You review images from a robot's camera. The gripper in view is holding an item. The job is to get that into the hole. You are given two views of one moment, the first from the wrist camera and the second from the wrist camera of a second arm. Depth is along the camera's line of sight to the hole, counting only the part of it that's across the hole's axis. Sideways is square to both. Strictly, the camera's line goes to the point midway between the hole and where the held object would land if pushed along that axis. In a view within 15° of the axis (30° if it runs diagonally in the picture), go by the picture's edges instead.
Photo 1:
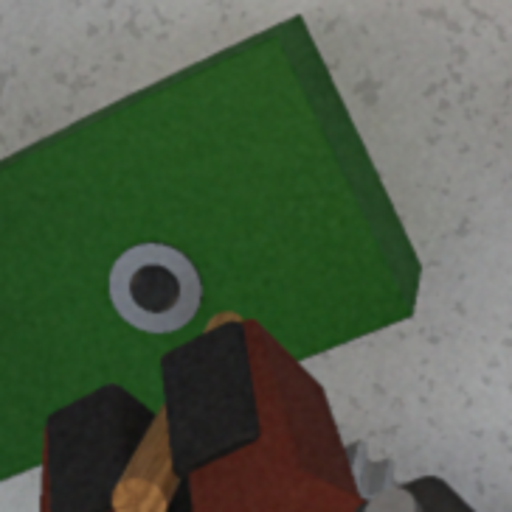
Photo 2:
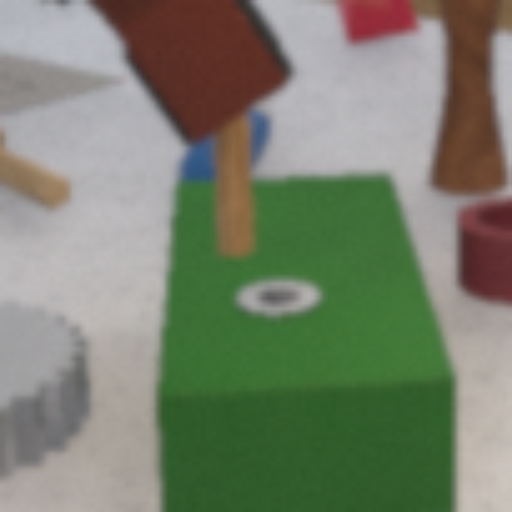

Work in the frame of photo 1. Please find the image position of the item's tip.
[228, 331]
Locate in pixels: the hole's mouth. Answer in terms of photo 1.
[154, 288]
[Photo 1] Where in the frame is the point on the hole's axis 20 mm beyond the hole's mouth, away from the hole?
[113, 346]
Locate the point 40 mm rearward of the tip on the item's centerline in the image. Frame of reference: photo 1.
[147, 486]
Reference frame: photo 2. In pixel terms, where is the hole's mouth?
[278, 296]
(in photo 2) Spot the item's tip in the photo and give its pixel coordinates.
[235, 250]
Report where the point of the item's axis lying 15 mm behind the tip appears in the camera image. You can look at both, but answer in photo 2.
[232, 147]
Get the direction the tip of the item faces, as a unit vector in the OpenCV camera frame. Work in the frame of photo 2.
[0.00, 0.97, 0.24]
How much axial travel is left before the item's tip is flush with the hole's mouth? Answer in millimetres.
11 mm
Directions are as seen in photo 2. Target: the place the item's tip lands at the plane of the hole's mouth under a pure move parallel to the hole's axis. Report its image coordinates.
[238, 326]
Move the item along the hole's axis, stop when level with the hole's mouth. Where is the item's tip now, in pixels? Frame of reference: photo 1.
[245, 299]
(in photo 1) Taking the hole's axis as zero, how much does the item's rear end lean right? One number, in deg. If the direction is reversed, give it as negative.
0
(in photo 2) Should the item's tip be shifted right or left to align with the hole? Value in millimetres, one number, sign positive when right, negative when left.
6
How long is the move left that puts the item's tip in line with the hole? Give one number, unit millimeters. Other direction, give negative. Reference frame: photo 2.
-6
